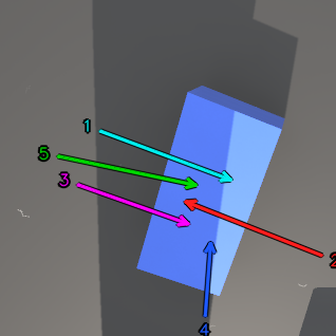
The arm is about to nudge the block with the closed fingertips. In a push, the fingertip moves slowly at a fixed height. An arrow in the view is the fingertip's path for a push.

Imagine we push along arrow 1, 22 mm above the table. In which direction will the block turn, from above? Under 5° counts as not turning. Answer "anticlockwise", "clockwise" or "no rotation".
clockwise
